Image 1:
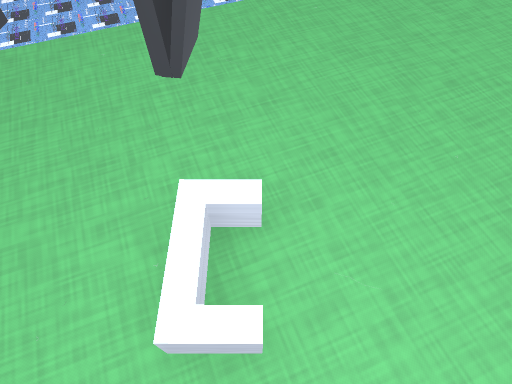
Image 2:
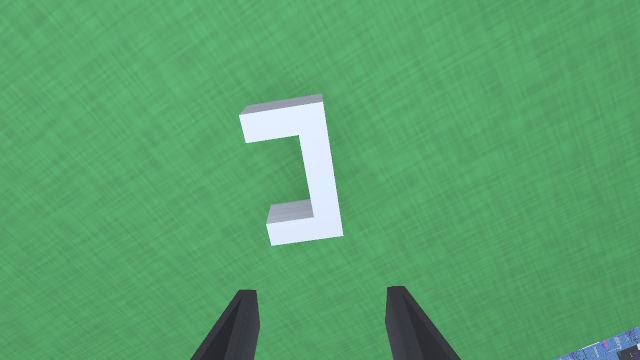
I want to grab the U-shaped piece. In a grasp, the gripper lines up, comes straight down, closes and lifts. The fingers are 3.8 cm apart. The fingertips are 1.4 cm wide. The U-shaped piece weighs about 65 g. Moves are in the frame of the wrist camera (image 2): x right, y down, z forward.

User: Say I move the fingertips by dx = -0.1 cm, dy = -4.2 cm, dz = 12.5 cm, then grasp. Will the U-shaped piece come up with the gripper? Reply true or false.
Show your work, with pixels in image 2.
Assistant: Open fingertips: (290, 173) and (349, 172)
Their height above the table: 1.6 cm
Way in: clear.
The fingers overlap it by 1.2 cm from their tips.
Width at the pads: 1.8 cm
Once gripped, the pads press on it head-on.
Weight: about 65 g
Center of mass: (304, 170), 1.0 cm horizontally from the middle of where it's gripped
The pads can hold that.
Answer: true

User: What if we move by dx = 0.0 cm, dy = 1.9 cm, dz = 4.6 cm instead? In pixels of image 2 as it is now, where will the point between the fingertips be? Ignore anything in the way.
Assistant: (321, 312)

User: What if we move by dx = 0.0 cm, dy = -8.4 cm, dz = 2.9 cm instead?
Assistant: (321, 58)

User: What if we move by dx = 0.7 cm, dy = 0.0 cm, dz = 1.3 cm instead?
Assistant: (343, 292)

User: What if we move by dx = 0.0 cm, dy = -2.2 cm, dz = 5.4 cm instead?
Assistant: (321, 215)
